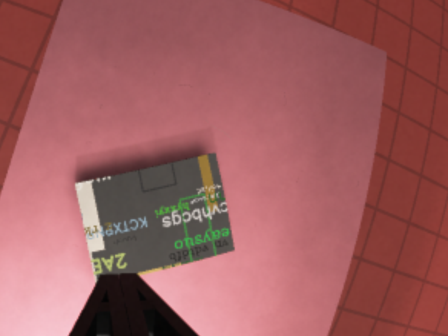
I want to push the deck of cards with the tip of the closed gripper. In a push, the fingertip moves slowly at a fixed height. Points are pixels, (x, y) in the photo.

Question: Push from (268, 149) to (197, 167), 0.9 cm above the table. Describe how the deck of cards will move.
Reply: It slides, and turns counterclockwise by about 10° (seen from above).
